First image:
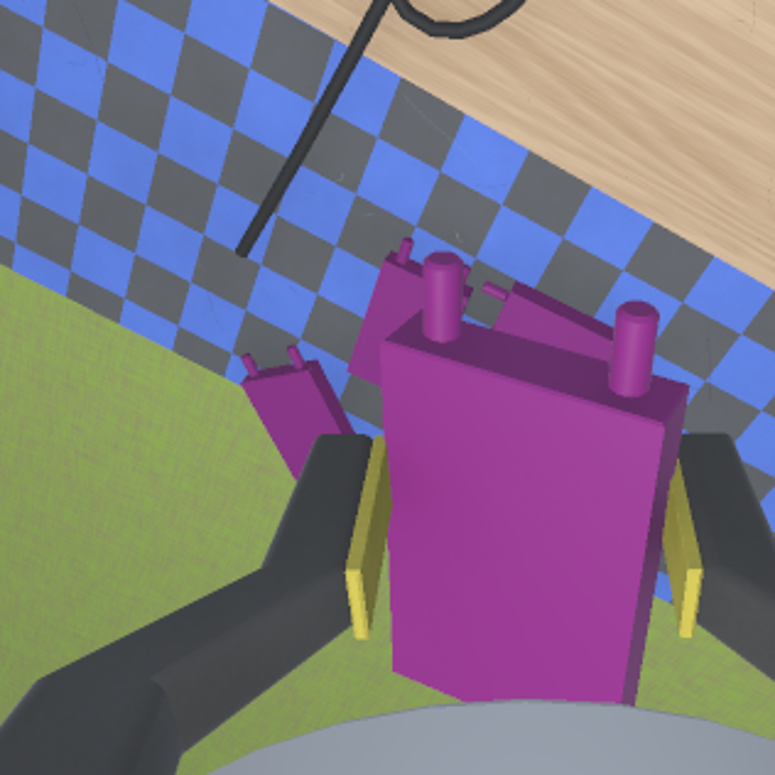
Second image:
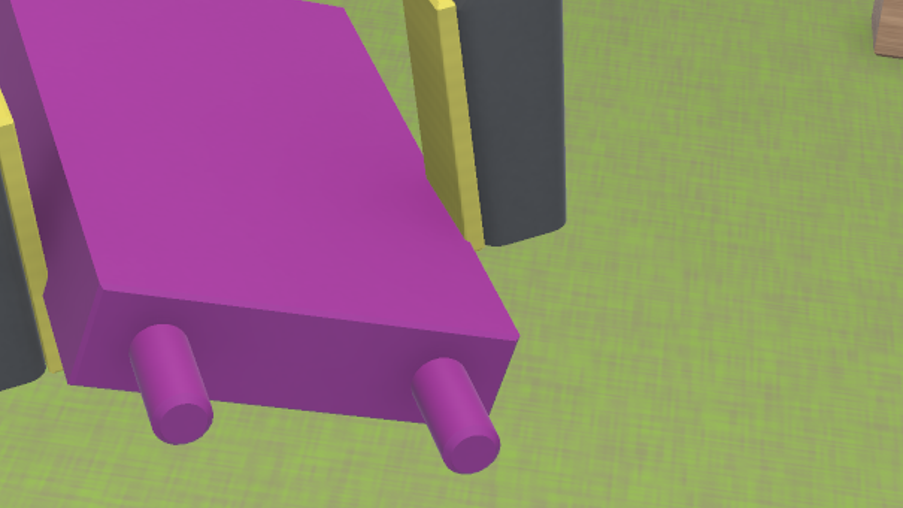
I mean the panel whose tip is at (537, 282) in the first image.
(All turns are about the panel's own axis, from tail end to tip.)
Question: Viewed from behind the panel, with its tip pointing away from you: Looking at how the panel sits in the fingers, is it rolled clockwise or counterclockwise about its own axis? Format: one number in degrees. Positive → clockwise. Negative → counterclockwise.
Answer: -25

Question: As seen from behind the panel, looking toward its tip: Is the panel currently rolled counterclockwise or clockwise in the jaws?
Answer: Counterclockwise

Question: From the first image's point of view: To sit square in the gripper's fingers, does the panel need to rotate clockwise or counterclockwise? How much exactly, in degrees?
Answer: Counterclockwise, 25 deg
